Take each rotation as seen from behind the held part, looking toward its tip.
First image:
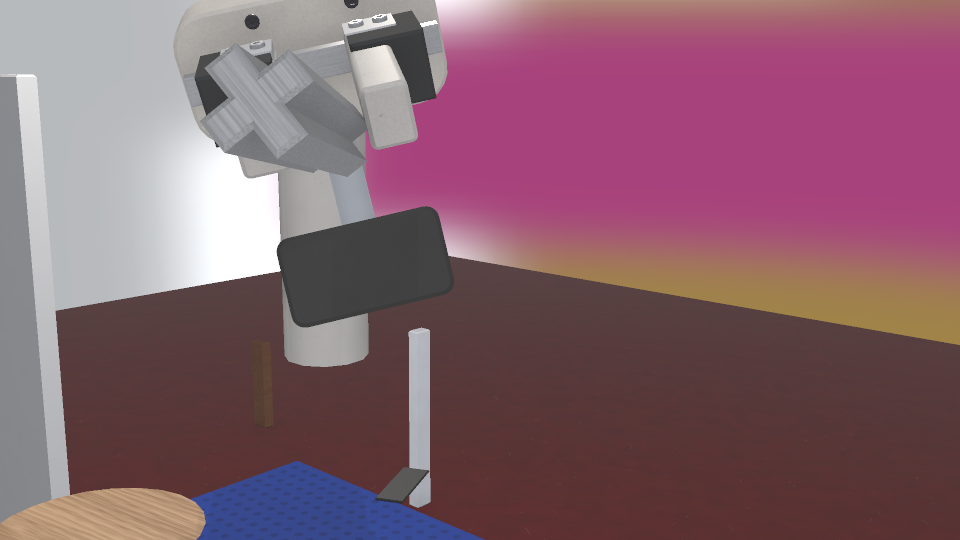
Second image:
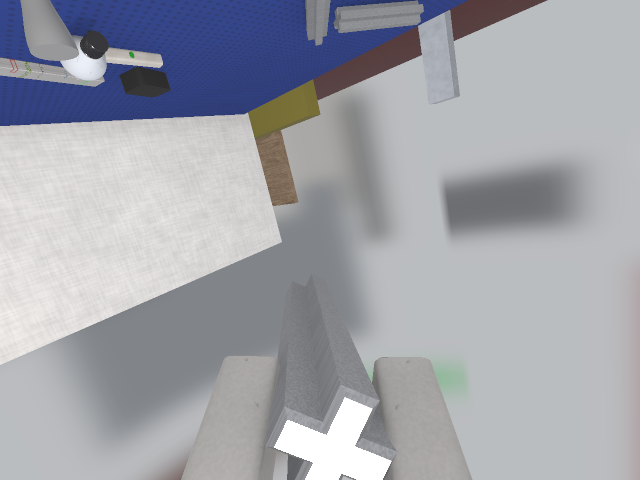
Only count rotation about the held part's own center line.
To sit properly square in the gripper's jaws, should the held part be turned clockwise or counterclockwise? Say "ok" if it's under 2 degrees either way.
counterclockwise
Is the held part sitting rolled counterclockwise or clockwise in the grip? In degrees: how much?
clockwise, 25 degrees
